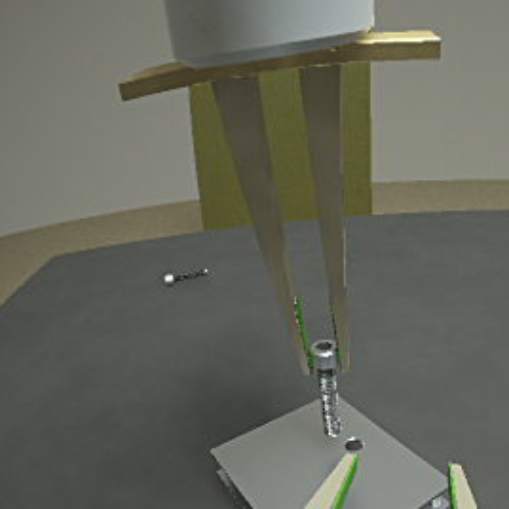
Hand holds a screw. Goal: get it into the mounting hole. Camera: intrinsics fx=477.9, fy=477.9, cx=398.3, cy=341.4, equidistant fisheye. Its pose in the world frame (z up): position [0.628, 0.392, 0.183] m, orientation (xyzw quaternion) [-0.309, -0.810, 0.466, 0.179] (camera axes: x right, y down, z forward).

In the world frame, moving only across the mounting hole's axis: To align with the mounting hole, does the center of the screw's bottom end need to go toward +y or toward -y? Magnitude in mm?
+y, 2.7 mm

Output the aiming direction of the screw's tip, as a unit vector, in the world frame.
[0.00, 0.00, -1.00]

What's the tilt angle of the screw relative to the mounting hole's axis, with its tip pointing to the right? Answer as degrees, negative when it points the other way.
0

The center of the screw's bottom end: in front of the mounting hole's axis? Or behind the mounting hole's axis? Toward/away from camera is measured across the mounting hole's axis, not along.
In front

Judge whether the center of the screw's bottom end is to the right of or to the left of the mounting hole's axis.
Left

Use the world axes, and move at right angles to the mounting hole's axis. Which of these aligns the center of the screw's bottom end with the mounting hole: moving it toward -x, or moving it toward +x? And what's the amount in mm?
-x, 9.3 mm

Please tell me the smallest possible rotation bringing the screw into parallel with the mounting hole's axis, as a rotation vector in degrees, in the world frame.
[0, 0, 0]

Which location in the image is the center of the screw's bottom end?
(332, 431)

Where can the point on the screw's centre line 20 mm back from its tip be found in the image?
(329, 397)

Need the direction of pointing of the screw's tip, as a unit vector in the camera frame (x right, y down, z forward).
[0.00, 0.86, 0.50]

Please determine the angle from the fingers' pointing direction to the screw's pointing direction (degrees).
13 degrees

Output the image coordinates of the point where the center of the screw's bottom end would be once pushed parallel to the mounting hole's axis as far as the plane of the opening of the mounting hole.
(334, 450)
